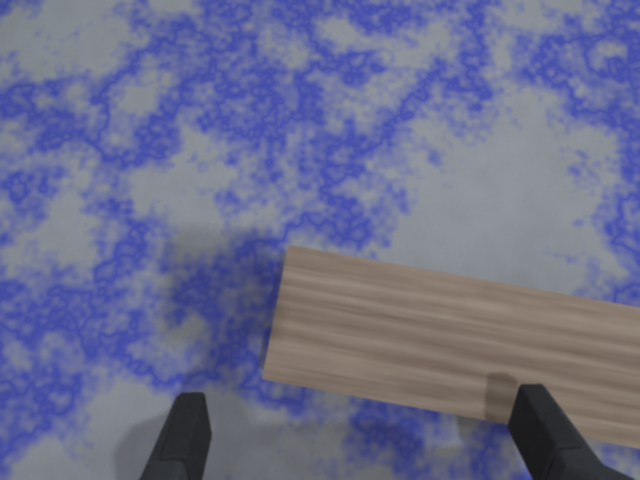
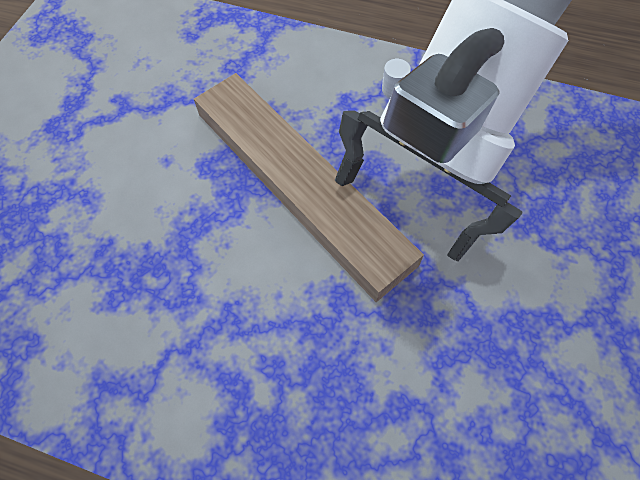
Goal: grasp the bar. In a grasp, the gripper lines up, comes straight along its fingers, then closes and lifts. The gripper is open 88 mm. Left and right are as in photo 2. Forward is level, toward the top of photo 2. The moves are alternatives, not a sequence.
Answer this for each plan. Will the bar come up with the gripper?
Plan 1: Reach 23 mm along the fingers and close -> No
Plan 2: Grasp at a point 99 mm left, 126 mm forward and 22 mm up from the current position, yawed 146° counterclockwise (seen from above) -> No
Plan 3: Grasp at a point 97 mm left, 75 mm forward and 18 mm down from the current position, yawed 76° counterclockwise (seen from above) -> Yes
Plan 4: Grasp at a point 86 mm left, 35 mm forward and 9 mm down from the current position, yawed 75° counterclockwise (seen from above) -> Yes
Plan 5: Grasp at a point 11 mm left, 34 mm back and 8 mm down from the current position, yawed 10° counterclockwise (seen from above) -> No
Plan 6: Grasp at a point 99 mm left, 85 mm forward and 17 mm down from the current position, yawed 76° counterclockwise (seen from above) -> Yes
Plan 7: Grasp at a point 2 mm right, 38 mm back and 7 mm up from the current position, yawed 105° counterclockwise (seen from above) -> No
